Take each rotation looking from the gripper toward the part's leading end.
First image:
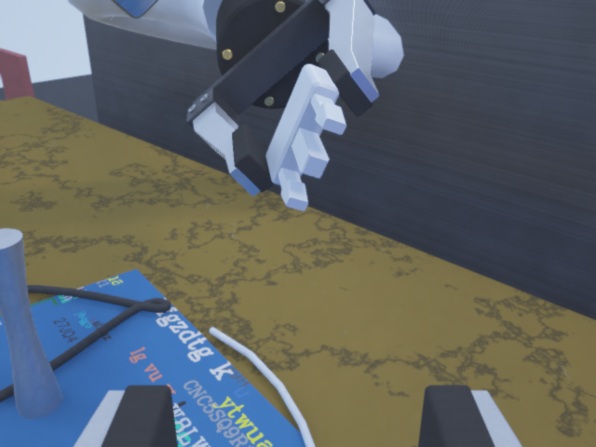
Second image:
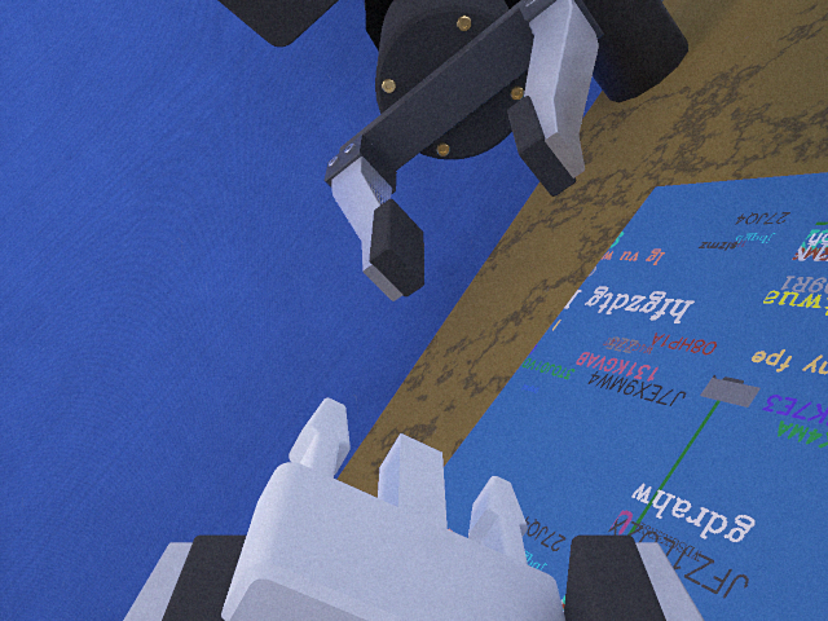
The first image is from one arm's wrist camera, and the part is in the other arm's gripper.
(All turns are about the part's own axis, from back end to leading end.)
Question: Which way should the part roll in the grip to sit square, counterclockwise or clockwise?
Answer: counterclockwise
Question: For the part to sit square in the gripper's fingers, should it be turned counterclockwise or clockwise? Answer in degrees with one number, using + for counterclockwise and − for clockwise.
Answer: 28
